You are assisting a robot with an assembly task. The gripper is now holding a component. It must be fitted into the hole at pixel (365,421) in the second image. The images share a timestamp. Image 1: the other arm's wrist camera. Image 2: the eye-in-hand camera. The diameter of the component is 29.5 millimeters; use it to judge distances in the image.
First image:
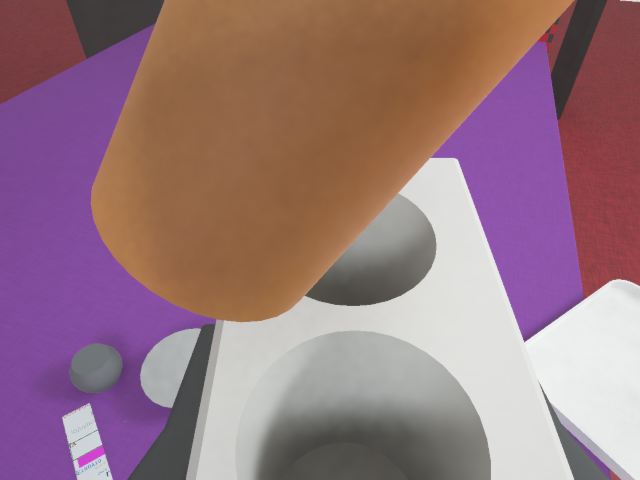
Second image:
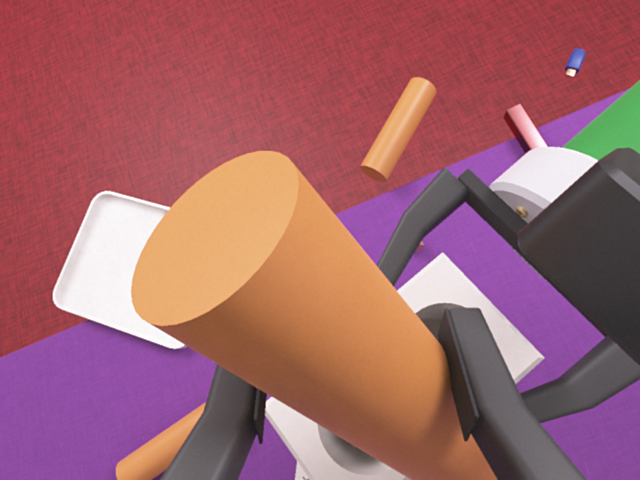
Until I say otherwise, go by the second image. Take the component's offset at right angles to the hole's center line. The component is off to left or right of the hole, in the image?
Right

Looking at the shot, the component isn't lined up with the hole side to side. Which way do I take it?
Left

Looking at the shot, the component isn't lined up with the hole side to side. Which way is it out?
Right

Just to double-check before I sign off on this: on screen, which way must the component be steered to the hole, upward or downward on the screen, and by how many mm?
Upward, 3 mm

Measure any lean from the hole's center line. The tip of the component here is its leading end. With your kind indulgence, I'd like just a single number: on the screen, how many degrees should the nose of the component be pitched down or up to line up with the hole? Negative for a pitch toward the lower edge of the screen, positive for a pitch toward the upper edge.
+21°

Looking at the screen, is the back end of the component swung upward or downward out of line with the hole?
upward

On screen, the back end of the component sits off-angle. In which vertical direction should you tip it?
Down

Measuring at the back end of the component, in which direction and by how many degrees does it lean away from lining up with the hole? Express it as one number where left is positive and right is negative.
+25°
